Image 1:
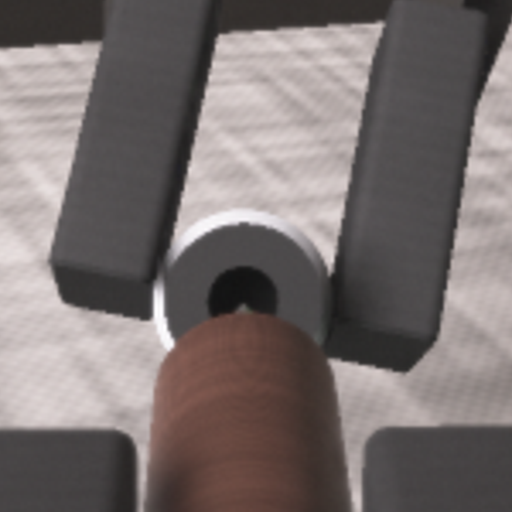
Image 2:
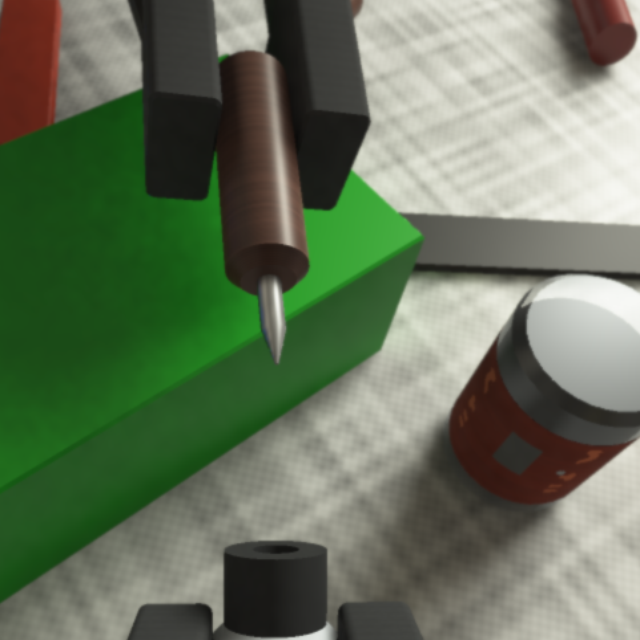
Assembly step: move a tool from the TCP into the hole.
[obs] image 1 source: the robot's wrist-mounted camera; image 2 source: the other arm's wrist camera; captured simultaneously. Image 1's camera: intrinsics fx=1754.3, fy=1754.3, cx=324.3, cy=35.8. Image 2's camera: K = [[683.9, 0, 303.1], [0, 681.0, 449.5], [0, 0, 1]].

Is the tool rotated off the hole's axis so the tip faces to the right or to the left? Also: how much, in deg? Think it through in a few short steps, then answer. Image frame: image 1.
Tip at (243, 307)
20 mm back along its center line: (246, 435)
If it were straight, that would be at (242, 314)
The difference has a component of 4.2 px to the right
At about 16.18 px/mm, that's 4.2 / 16.18 = 0.3 mm
Its back end leans asin(0.3 / 20) = 1° that way, so its tip points to the left
Final answer: 1 deg left
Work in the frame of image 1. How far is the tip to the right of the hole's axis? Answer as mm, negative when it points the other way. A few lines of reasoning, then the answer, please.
Tip at (243, 307), hole at (243, 302)
Gap along the axis ≈ 24.8 mm
Pushed straight in, it lands at (243, 302)
Its miss has a component of 0.4 px to the right
Scale that way ≈ 11.5 px/mm
Offset = 0.4 / 11.5 = 0.0 mm
Final answer: 0.0
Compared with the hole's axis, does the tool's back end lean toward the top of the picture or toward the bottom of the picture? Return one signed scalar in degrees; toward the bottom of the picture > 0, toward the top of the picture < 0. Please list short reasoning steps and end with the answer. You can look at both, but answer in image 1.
Tip at (243, 307)
20 mm back along its center line: (246, 435)
If it were straight, that would be at (242, 314)
The difference has a component of 122.6 px toward the bottom of the picture
At about 16.44 px/mm, that's 122.6 / 16.44 = 7.5 mm
Its back end leans asin(7.5 / 20) = 22° that way, so its tip points toward the top of the picture
Final answer: 22
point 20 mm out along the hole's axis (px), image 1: (242, 306)
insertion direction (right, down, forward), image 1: [-0.04, 0.13, 0.99]
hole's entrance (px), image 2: (275, 549)
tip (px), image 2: (276, 363)
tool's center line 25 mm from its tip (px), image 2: (261, 208)
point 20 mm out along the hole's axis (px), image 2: (276, 400)
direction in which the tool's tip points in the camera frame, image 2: [0.10, 0.94, -0.32]
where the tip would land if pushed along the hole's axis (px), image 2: (275, 549)
